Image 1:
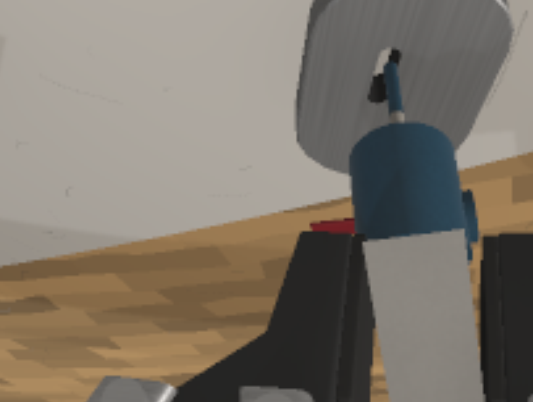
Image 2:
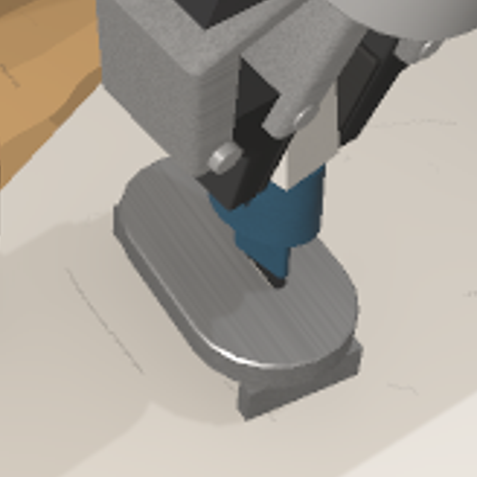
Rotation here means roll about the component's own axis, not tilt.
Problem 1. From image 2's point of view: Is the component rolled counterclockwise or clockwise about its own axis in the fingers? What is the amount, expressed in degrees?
0°

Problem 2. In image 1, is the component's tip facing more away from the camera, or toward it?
away
